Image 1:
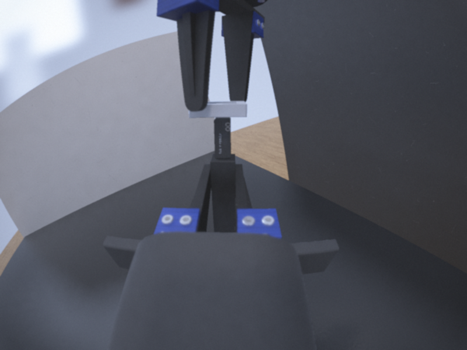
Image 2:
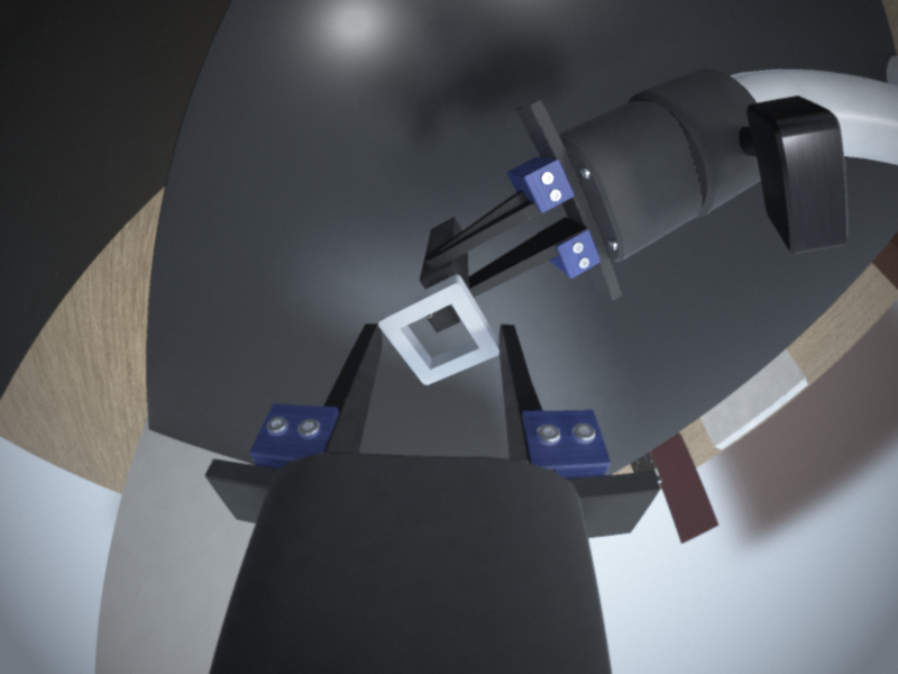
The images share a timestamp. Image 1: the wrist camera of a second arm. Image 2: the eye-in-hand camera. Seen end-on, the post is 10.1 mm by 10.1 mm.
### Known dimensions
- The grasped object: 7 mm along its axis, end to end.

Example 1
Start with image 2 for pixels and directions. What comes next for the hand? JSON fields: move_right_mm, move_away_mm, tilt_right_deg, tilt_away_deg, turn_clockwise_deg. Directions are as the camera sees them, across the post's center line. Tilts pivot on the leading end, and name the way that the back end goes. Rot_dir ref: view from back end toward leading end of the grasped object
{"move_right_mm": -0.1, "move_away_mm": -2.4, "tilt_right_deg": 0, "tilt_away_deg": 0, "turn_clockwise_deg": 0}

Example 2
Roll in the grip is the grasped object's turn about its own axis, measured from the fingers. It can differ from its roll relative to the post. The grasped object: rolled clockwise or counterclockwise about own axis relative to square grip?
counterclockwise

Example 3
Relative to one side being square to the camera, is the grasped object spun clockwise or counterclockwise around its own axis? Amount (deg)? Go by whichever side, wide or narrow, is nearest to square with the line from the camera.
34 deg counterclockwise

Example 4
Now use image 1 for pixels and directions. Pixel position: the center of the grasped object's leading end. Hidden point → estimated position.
x=219, y=114

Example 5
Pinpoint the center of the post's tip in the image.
x=222, y=117

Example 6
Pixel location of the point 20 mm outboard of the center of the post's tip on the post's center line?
x=222, y=85

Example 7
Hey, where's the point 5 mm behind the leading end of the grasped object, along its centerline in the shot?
x=219, y=106

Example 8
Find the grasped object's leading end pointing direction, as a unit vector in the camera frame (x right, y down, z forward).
[0.00, 0.91, 0.41]

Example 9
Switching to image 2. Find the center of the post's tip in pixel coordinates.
x=441, y=319

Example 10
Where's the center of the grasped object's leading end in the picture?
x=441, y=327

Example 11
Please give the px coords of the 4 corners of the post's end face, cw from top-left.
x=426, y=315, x=445, y=306, x=456, y=322, x=437, y=331

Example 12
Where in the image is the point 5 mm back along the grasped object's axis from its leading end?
x=440, y=335

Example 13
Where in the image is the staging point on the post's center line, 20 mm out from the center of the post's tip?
x=438, y=351

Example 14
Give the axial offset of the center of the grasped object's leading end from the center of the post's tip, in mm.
2.0

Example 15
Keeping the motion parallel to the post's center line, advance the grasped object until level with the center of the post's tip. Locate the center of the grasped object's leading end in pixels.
x=441, y=324

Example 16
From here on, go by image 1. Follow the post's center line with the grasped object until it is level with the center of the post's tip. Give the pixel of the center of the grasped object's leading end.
x=219, y=117
